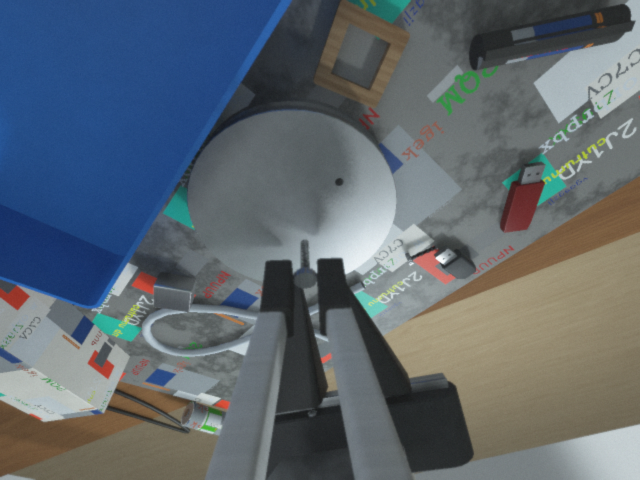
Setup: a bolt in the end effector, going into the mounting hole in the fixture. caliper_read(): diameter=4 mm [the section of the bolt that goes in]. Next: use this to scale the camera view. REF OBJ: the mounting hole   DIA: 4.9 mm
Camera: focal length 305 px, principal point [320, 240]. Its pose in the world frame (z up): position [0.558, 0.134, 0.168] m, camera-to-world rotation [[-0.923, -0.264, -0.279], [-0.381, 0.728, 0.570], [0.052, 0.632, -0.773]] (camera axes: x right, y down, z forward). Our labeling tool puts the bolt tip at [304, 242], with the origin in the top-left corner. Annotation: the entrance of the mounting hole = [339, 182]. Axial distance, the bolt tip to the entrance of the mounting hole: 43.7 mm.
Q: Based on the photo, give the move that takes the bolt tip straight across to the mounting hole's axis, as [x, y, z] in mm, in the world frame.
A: [-16.1, -13.3, 0.0]

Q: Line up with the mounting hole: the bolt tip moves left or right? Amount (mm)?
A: 20.4 mm right

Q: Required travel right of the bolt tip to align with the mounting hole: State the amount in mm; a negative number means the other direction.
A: 20.4

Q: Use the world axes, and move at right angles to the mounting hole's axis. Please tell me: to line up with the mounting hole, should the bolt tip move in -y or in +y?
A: -y

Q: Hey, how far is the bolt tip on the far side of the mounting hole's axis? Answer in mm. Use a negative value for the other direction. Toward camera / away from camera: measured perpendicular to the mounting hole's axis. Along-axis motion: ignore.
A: 4.1

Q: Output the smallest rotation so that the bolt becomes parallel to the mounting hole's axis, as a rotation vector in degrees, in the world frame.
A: [2, 1, 0]

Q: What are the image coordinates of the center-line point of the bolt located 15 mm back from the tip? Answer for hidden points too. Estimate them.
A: [305, 266]

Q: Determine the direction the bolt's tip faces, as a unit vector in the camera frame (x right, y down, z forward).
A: [-0.05, -0.66, 0.75]

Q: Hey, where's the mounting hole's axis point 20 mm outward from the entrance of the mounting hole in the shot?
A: [343, 201]

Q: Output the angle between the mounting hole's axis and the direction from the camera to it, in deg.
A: 29

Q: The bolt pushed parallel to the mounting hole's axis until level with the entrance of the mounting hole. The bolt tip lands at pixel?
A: [303, 192]
